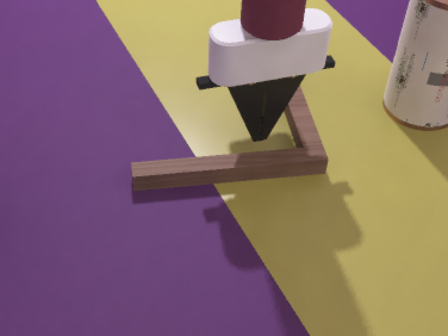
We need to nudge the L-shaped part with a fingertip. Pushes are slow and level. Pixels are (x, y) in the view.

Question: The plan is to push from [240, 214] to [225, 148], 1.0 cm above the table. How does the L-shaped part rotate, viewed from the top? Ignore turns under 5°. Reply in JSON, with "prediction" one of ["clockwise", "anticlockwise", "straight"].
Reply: {"prediction": "clockwise"}

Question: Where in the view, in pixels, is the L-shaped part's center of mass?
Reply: [258, 143]

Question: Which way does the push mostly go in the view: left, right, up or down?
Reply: up
